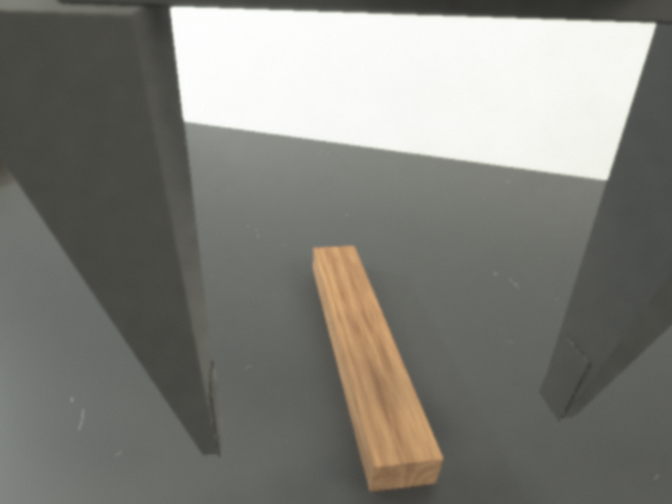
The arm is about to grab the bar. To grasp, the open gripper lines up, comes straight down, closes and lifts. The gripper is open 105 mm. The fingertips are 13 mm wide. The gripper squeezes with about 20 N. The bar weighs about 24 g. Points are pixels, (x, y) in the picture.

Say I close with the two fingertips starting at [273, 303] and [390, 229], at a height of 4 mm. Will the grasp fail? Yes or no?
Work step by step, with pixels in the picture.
Way in: clear.
The fingers overlap it by 10 mm from their tips.
They meet a corner or a slope.
That's too steep for friction to hold.
Answer: Yes
